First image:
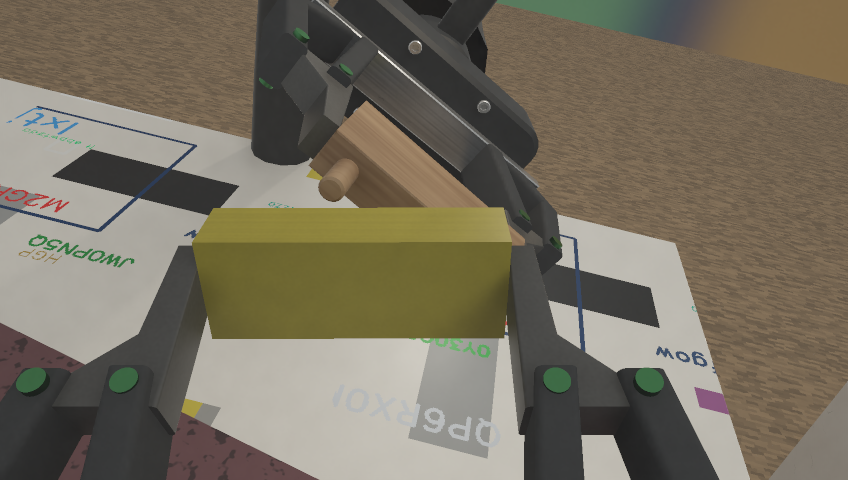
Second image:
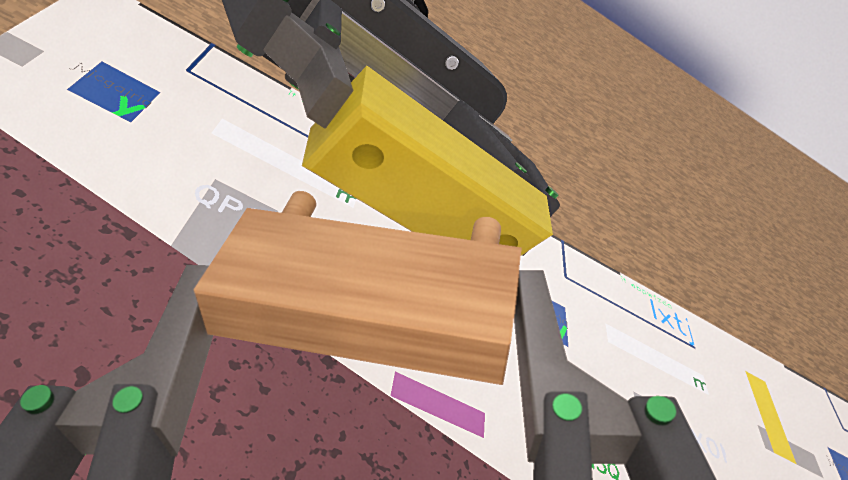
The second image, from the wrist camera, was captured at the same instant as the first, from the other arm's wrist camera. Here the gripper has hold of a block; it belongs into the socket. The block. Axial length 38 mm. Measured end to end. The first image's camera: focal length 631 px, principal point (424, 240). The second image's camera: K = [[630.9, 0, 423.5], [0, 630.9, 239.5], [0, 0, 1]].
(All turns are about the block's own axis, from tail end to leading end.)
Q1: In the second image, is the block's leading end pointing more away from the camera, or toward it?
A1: Away
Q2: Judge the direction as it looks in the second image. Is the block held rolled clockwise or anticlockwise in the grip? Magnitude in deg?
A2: 2° clockwise
